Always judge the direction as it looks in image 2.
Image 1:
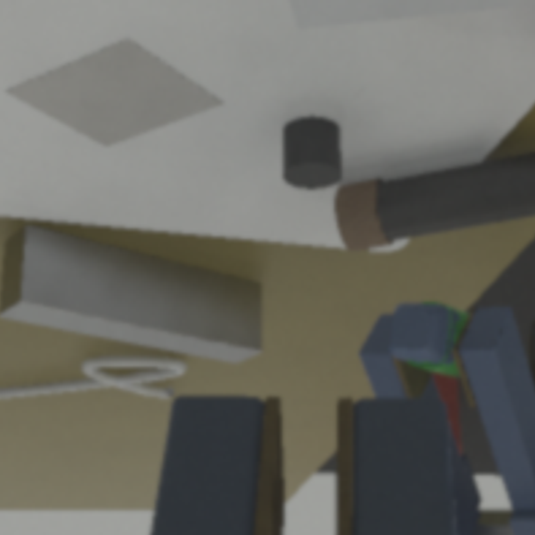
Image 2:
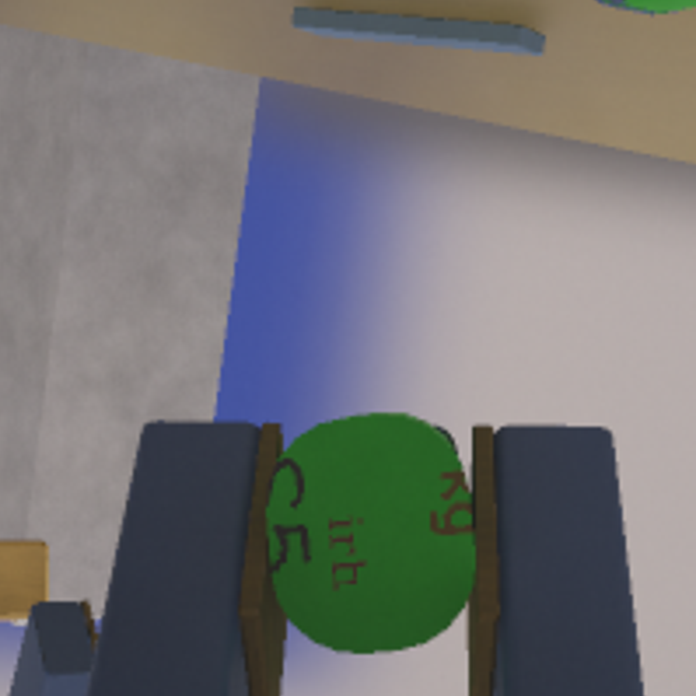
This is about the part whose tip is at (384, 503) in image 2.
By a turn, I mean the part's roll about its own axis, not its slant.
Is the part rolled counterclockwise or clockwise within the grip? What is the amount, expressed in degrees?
Counterclockwise, 6 deg

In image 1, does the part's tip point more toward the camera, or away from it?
Toward
